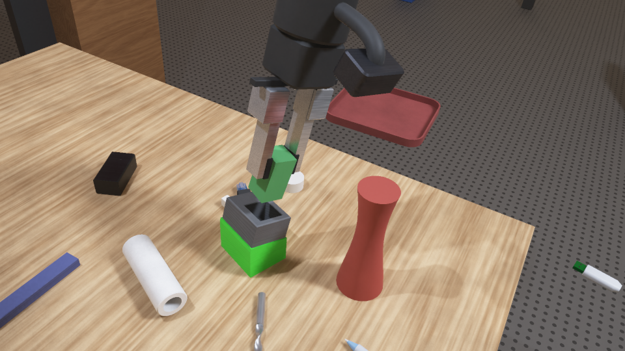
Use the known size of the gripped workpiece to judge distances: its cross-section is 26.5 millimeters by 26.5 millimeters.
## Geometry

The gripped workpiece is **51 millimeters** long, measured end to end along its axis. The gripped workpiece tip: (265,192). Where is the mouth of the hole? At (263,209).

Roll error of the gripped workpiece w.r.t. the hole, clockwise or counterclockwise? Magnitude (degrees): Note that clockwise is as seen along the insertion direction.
Clockwise, 2.2°

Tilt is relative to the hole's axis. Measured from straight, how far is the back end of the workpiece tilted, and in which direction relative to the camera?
4.2°, toward the camera

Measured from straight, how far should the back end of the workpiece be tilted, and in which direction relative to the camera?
4.2°, away from the camera

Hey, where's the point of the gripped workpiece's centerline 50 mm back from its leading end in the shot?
(278,154)

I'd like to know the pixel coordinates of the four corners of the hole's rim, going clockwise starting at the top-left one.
(244,205), (266,199), (282,214), (260,220)

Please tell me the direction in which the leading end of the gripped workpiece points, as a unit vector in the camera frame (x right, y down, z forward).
[-0.33, 0.78, 0.53]

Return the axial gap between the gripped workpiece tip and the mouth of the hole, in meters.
0.0220 m

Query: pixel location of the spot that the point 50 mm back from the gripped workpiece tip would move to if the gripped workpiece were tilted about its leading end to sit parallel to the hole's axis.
(275,151)

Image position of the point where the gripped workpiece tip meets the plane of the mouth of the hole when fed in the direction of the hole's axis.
(260,210)
